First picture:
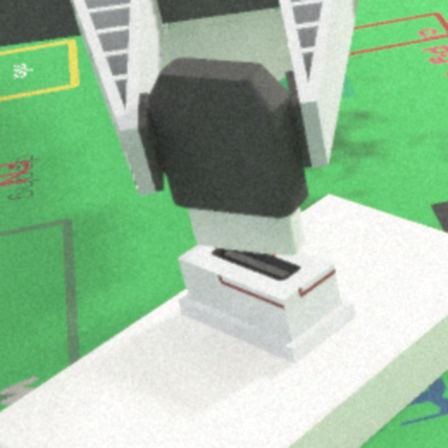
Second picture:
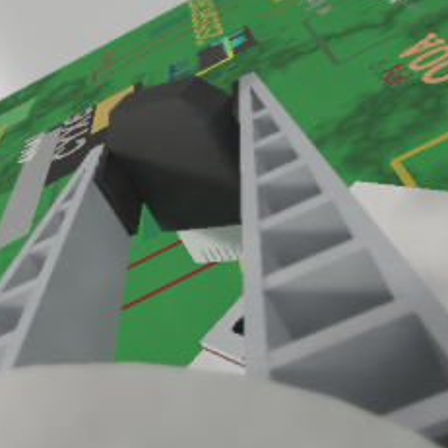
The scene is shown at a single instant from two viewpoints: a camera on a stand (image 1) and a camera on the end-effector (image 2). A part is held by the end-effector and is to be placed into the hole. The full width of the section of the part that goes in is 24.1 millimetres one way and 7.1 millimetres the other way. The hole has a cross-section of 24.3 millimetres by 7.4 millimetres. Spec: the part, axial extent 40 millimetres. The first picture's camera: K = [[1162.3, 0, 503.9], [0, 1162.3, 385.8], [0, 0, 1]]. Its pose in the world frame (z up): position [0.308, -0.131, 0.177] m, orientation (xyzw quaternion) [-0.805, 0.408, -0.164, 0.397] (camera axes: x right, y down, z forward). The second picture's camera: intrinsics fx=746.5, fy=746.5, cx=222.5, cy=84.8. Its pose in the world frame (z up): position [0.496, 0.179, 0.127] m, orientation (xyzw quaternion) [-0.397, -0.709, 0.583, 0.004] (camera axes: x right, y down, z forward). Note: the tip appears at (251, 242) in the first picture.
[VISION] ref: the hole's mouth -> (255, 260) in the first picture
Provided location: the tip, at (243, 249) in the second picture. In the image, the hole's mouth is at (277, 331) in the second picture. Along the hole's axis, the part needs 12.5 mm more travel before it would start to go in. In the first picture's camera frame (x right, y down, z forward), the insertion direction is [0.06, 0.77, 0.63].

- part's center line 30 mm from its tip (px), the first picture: (221, 115)
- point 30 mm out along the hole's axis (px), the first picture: (228, 143)
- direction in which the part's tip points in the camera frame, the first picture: [0.06, 0.77, 0.63]
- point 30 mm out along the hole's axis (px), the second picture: (207, 216)
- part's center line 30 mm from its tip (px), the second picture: (175, 135)
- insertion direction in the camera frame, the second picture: [0.46, 0.83, 0.32]
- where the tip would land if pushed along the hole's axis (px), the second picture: (269, 293)
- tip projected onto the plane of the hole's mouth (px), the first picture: (262, 290)
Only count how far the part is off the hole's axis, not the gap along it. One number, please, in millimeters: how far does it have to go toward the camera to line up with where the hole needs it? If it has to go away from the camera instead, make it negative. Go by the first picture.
-13.2 mm
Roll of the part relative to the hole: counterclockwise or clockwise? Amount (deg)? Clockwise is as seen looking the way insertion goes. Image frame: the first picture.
counterclockwise, 18 degrees
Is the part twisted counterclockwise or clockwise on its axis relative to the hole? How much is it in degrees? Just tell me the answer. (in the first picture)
counterclockwise, 18 degrees
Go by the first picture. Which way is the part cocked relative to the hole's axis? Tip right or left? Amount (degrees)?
0 degrees
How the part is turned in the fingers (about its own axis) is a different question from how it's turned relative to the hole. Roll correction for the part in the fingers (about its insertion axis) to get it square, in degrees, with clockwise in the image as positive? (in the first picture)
-29°
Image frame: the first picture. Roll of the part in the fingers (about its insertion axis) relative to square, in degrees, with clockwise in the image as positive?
29°
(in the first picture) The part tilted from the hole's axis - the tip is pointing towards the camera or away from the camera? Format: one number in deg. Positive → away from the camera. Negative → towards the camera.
0
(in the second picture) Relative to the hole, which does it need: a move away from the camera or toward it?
toward
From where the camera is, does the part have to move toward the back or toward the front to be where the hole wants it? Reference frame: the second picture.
front
